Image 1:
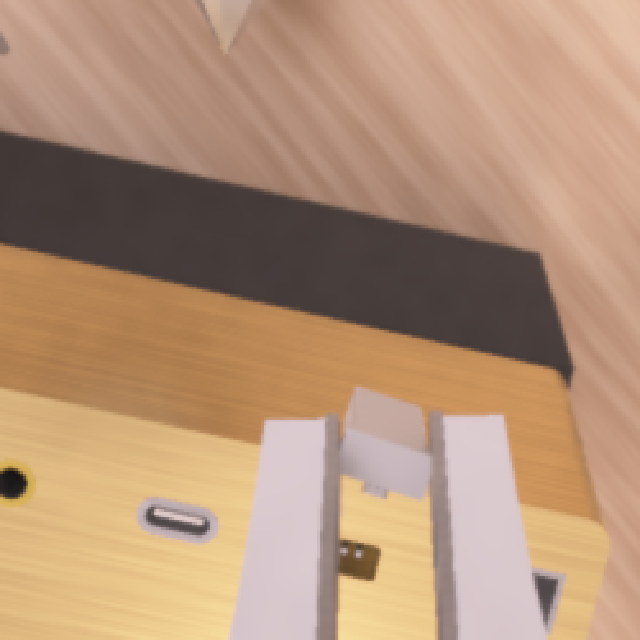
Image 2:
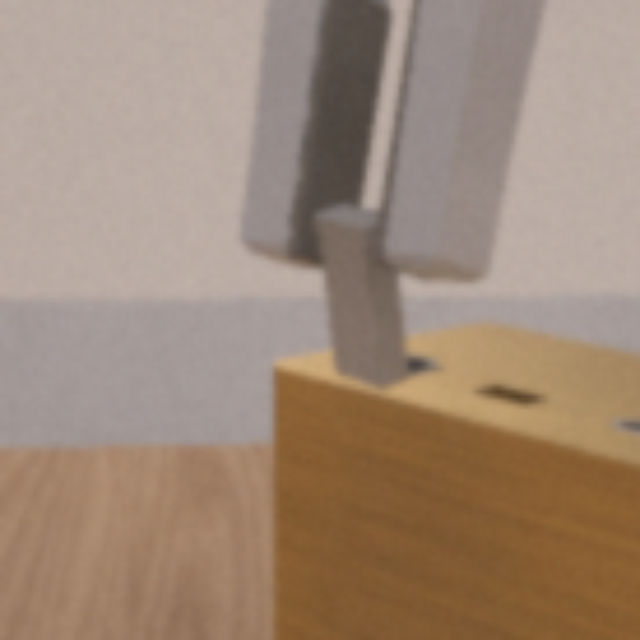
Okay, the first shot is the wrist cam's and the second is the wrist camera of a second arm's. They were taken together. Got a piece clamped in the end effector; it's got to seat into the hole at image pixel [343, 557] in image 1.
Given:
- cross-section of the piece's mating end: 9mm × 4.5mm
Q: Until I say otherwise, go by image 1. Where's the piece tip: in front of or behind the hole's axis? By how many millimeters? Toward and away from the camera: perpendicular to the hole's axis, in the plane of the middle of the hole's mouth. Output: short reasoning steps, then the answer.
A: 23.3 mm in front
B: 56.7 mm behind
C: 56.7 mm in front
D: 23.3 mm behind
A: Image 1: tip at [383, 413], hole at [343, 557]
Image 2: tip at [372, 376], hole at [510, 395]
Let g be the gap along the axis, d the offset away from image 1's camera, and s the offset to the right in image 1
s ≈ 3.8 mm
In image 1 it looks -16.7 mm out along the axis: 0.52 g + 0.85 d - 0.02 s = -16.7
In image 2 it looks 1.7 mm out along the axis: 0.97 g + 0.2 d + 0.13 s = 1.7
Solving: g = 6.0 mm, d = -23.3 mm
So: A

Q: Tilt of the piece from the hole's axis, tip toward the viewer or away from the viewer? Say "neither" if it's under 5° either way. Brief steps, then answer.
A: Tip at [383, 413]
10 mm back along its center line: [384, 437]
If it were straight, that would be at [381, 452]
The difference has a component of 13.7 px toward the viewer
At about 8.08 px/mm, that's 13.7 / 8.08 = 1.7 mm
Its back end leans asin(1.7 / 10) = 10° that way, so its tip points away from the viewer
So: Away

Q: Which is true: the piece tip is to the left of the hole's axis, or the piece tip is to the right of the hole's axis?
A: Right

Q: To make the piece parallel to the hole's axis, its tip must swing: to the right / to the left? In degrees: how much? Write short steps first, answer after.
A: Tip at [383, 413]
10 mm back along its center line: [384, 437]
If it were straight, that would be at [381, 452]
The difference has a component of 1.4 px to the right
At about 8.45 px/mm, that's 1.4 / 8.45 = 0.2 mm
Its back end leans asin(0.2 / 10) = 1° that way, so its tip points to the left
So: 1° right

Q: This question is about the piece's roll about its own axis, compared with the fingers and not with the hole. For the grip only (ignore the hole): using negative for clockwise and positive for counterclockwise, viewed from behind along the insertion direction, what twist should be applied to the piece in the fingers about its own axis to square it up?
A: 19°

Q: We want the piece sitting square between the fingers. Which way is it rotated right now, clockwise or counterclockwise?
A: Right now it's rotated clockwise, by 19°.

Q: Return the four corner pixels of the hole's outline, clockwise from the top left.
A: [312, 531], [382, 547], [374, 582], [304, 567]

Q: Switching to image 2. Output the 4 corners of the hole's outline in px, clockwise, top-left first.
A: [469, 391], [496, 385], [552, 398], [524, 405]

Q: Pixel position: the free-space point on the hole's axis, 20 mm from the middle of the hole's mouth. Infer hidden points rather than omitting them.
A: [514, 238]

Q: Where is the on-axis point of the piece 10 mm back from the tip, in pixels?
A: [362, 295]

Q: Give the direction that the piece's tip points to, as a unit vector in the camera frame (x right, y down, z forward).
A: [0.11, 0.95, 0.30]

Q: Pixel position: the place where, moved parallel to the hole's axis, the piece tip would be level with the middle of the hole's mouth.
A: [372, 426]

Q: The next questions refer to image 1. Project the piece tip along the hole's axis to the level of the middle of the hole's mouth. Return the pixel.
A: [384, 392]
